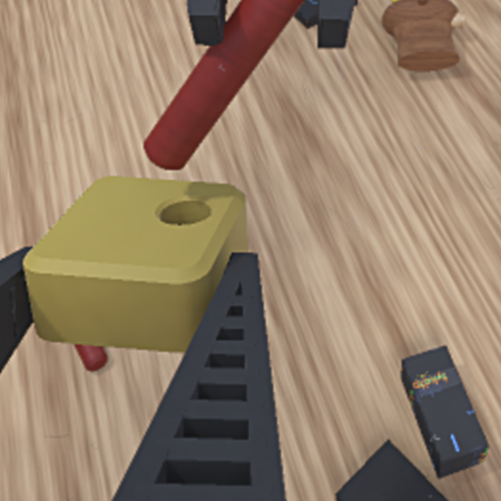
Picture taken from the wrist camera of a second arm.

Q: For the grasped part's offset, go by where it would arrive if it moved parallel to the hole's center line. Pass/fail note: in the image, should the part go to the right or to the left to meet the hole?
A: To the right
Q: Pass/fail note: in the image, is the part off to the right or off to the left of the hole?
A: Off to the left
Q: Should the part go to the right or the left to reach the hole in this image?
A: The right
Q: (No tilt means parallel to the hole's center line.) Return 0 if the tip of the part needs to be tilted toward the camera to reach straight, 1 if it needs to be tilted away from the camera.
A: 0
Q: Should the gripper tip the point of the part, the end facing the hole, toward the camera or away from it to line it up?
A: Toward the camera
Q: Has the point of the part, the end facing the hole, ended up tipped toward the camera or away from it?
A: Away from it
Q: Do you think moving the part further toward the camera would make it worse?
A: No
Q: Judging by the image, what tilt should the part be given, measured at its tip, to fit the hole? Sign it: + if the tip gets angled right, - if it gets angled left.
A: 33°
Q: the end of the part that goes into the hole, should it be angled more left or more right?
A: right
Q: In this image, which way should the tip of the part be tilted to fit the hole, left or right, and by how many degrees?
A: Right, 33 degrees
